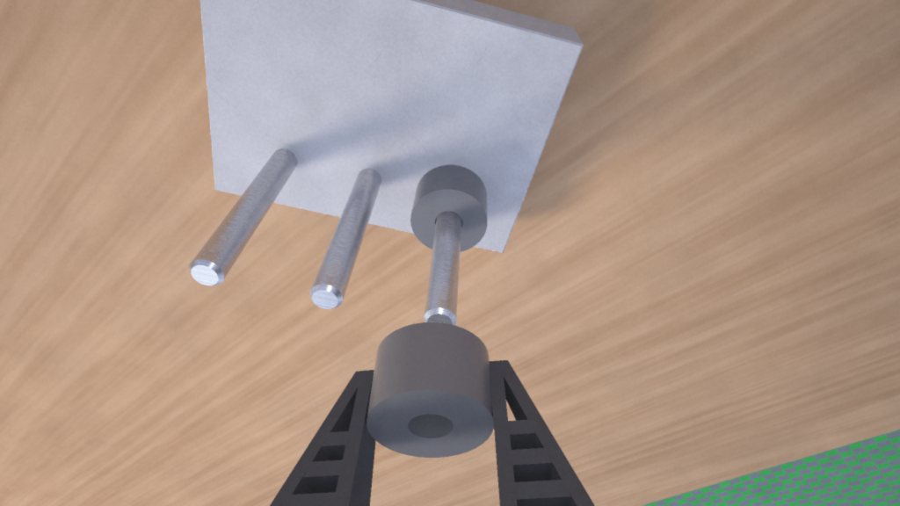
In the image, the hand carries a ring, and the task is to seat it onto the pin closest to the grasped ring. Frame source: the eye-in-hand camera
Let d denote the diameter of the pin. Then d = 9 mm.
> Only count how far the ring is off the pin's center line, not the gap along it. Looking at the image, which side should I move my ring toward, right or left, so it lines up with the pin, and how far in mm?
Right, 1 mm

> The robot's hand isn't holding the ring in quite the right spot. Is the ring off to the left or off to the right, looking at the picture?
It's off to the left.

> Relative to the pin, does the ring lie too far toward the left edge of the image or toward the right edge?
It lies too far toward the left edge.

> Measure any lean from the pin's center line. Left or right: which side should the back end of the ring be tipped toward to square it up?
Left

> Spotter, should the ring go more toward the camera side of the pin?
No

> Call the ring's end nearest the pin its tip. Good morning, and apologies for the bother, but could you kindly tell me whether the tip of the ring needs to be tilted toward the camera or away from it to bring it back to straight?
Away

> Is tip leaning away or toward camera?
toward

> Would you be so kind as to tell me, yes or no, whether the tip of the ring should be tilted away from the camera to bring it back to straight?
Yes
